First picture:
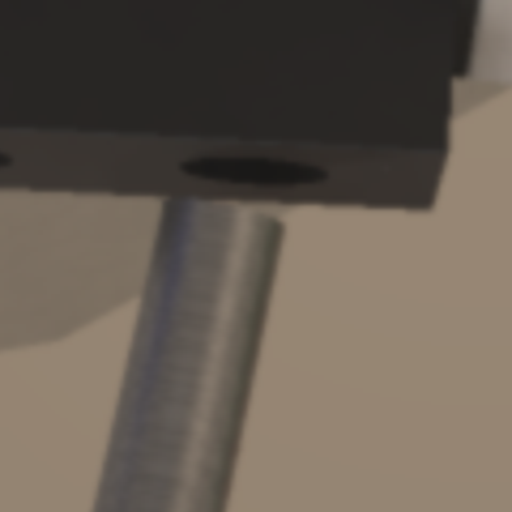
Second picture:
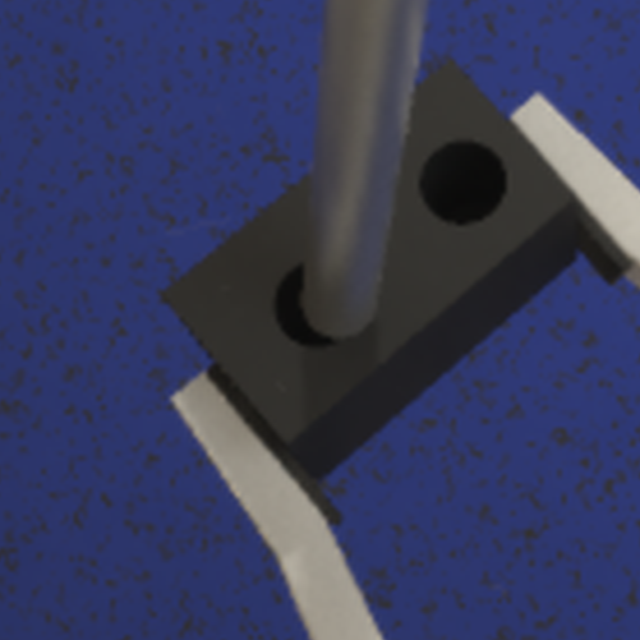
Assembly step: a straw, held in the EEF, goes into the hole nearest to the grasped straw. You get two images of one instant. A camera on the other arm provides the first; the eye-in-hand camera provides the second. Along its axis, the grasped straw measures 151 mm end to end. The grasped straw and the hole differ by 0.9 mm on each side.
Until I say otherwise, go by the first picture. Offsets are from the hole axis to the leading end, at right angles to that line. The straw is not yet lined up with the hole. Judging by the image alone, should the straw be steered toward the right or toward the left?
Toward the right
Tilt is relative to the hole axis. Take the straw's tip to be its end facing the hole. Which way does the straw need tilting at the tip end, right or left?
Left
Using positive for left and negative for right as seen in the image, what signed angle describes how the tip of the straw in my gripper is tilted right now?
-8°
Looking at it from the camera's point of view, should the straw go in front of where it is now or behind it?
behind
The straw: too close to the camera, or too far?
Too close
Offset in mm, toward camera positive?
2 mm
